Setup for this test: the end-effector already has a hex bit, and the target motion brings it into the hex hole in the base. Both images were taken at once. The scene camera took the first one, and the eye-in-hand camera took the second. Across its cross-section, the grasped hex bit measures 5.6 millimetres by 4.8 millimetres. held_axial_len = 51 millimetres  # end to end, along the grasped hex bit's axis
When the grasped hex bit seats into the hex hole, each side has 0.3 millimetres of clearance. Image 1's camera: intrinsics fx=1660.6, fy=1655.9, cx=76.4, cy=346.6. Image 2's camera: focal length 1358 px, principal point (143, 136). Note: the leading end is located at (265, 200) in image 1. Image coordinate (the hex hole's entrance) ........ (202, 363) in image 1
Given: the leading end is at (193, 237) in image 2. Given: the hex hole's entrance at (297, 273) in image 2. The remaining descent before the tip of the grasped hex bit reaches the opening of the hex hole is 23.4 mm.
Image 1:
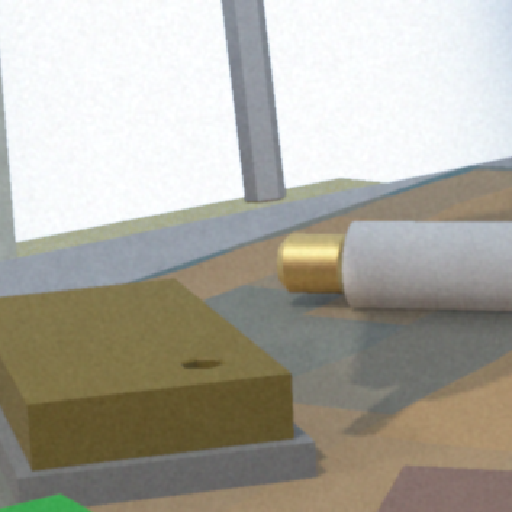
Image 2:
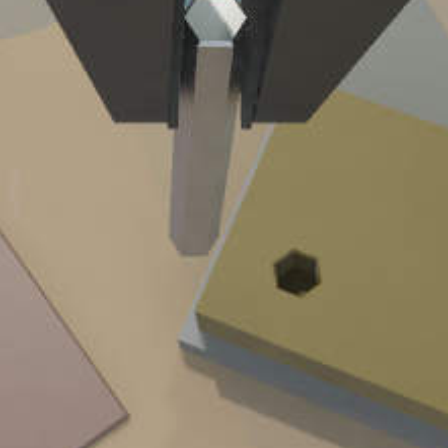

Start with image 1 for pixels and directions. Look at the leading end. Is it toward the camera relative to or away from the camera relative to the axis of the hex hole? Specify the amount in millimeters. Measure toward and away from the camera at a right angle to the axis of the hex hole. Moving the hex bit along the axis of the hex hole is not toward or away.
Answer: toward, 7.6 mm
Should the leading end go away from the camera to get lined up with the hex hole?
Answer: yes
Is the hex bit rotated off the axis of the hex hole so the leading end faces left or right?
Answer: right
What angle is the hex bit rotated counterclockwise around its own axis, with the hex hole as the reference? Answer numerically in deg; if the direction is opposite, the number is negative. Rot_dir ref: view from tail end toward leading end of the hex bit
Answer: +24
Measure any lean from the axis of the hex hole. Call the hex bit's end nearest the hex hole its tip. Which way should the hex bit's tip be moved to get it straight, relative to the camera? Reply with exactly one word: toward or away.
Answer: away
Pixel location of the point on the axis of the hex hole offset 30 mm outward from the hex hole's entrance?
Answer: (190, 147)
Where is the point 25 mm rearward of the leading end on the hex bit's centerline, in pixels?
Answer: (243, 6)
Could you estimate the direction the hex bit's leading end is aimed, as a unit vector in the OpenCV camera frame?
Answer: [0.13, 0.98, 0.17]
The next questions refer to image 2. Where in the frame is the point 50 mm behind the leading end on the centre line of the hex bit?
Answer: (214, 23)
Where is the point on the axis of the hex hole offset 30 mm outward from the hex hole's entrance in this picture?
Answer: (298, 189)
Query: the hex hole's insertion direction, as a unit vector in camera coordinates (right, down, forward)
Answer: [0.10, 0.39, 0.91]
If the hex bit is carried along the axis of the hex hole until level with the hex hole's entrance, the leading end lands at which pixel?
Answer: (205, 296)
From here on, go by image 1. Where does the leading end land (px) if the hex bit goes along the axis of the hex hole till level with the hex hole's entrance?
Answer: (273, 374)
